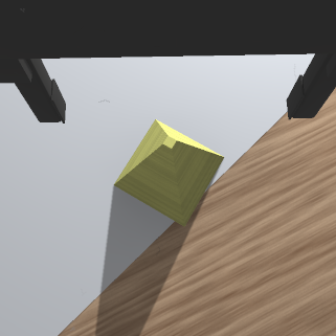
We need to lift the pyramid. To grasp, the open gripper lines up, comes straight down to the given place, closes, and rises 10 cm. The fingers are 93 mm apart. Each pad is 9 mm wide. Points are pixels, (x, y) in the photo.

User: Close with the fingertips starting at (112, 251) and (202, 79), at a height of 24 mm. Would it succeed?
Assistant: Yes
